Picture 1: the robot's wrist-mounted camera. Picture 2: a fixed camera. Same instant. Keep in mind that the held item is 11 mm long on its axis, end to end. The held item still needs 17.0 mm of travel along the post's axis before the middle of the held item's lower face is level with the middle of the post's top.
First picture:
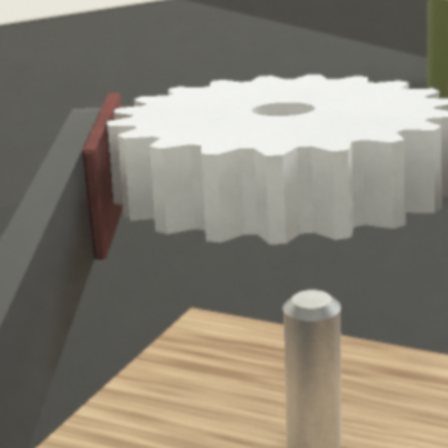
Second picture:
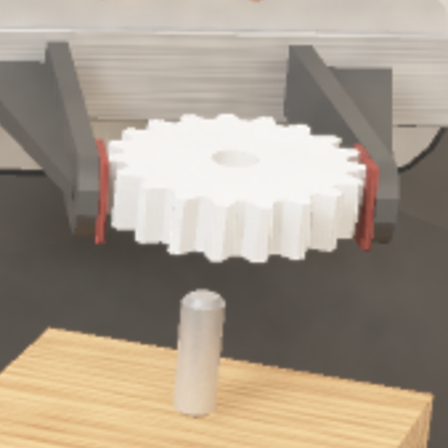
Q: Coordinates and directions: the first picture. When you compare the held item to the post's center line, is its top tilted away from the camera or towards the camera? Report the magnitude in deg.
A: 3.6 deg away
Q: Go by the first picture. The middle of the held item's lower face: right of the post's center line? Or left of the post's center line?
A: Left
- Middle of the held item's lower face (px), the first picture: [286, 184]
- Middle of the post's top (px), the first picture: [311, 299]
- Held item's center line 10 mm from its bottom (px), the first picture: [283, 113]
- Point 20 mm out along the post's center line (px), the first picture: [309, 164]
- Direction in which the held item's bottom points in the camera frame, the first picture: [0.03, 0.98, 0.21]
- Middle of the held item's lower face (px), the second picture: [228, 212]
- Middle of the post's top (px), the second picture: [203, 295]
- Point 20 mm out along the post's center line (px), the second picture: [212, 195]
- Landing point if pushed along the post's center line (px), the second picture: [221, 296]
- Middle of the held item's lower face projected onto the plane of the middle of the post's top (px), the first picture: [288, 298]
